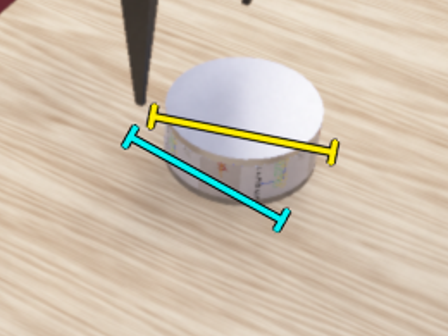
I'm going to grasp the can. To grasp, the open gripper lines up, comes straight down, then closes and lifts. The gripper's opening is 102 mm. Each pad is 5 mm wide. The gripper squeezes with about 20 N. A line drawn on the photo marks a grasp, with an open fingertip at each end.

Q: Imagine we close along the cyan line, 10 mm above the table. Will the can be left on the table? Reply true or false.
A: true
